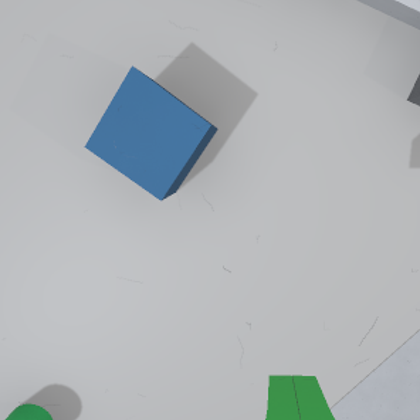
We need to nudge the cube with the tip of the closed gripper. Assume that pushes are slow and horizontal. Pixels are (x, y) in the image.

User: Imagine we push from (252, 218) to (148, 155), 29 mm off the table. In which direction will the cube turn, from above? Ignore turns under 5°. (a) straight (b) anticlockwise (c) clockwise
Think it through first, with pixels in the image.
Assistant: In the image, it goes mostly left.
The center of mass is at (157, 137). Projected to the push's height, it's at (152, 136).
The push's line passes below the center of mass.
Pushing left, below the center of mass, turns it clockwise.
Answer: c
